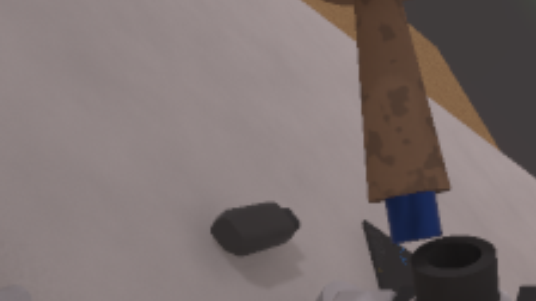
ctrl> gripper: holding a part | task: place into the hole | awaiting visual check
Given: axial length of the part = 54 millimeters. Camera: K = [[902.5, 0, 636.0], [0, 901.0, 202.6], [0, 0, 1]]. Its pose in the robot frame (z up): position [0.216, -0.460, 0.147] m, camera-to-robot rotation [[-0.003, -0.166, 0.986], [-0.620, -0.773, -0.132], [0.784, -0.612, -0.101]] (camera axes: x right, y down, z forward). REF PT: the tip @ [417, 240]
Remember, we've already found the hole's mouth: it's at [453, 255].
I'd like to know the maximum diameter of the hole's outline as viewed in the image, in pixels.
56 px
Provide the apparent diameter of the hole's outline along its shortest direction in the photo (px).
27 px
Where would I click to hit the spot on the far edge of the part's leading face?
[418, 240]
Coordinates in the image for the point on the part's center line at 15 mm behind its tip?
[396, 114]
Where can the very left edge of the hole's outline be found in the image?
[425, 258]
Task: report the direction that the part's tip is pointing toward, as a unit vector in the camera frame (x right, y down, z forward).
[0.17, 0.98, -0.03]
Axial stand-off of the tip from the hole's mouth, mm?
1.5 mm
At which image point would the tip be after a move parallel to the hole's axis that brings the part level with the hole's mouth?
[418, 251]
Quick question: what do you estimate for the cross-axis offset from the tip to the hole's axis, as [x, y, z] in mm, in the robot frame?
[-0.8, -2.9, 3.2]
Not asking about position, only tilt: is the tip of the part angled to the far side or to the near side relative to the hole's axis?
Near side
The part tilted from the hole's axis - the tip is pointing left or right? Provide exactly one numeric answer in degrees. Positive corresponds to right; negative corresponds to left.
3.6
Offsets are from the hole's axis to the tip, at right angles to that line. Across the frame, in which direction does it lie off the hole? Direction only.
left
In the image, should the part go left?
No
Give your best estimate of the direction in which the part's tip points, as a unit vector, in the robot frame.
[-0.19, -0.86, -0.47]
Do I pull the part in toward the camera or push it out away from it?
Pull it in toward the camera, 1.8 mm.
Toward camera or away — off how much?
1.8 mm away from the camera.
